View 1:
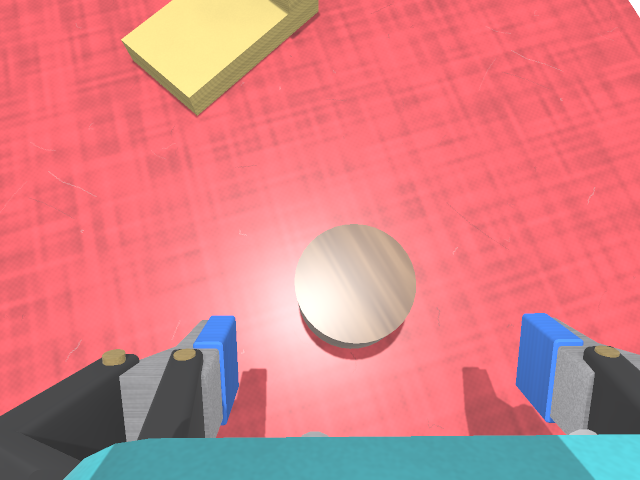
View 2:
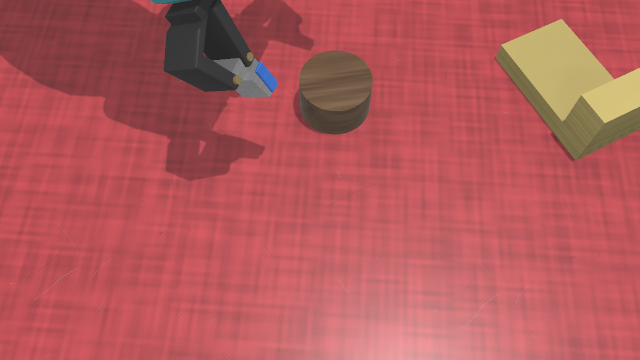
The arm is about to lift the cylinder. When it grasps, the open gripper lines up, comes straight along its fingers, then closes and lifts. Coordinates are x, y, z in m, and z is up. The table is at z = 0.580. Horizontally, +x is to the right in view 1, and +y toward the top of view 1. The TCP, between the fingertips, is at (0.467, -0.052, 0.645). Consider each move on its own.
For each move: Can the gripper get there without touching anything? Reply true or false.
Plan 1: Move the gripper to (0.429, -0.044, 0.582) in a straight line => false
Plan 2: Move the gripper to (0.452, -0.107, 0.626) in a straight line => true
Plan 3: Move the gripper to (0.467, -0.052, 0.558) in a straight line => false
